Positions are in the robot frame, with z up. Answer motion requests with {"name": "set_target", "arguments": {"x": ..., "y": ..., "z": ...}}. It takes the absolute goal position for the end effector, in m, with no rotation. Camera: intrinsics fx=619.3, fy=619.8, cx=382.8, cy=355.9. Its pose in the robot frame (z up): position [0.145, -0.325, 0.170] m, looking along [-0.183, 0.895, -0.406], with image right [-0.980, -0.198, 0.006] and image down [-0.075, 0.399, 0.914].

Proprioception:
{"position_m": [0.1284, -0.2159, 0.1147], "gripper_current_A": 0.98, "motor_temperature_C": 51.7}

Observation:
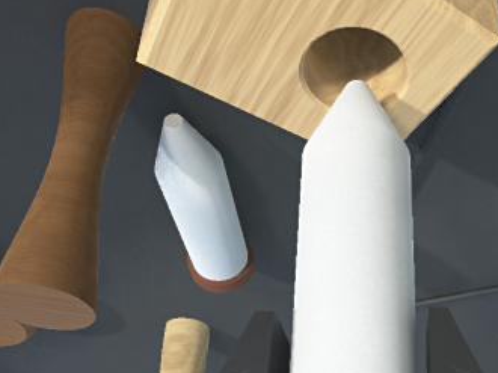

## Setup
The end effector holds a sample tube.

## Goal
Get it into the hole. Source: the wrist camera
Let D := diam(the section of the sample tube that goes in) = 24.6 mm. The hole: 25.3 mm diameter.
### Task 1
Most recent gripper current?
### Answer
0.98 A
